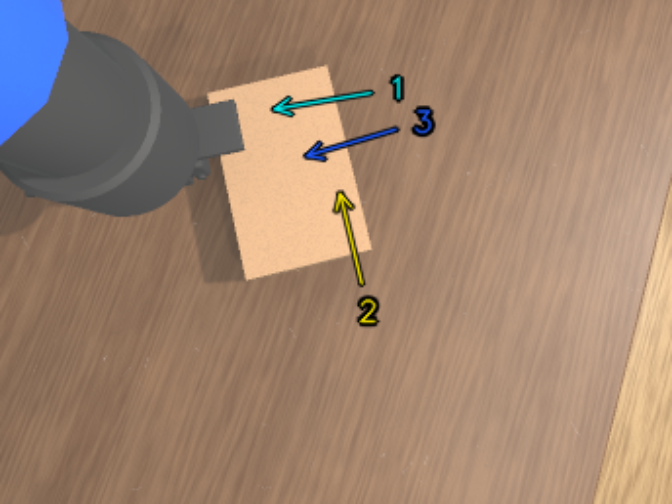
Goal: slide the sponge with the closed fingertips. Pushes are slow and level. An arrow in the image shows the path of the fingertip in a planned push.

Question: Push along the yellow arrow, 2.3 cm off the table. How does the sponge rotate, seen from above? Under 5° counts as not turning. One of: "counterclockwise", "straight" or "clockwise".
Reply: counterclockwise
